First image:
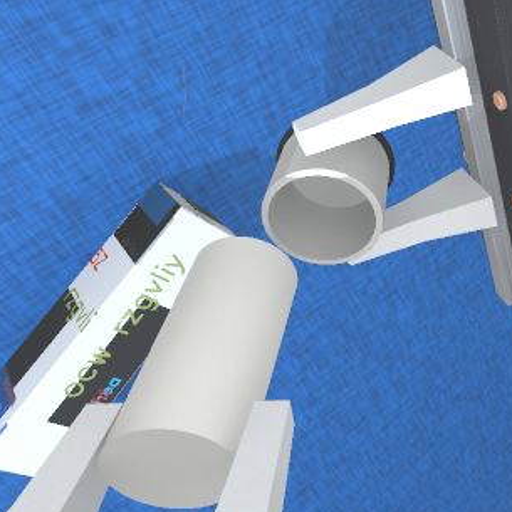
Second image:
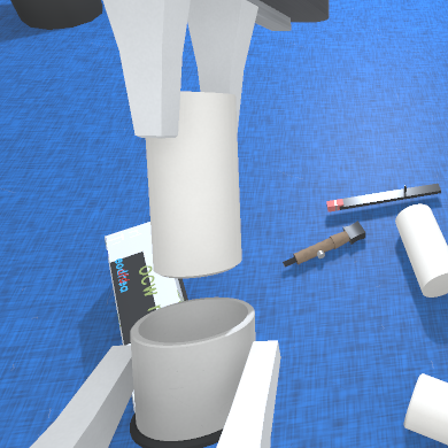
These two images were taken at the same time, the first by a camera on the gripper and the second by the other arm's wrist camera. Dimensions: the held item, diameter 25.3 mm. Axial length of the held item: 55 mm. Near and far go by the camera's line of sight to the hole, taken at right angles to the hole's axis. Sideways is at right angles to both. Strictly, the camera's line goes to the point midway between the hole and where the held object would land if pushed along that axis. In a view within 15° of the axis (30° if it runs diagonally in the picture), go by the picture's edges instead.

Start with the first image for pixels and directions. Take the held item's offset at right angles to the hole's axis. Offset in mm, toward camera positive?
-16.1 mm

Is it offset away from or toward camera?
Away

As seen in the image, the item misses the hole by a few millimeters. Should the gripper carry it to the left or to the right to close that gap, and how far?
To the right, 13.9 mm

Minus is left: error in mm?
-13.9 mm

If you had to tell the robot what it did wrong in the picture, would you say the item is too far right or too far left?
I'd say it's too far left.
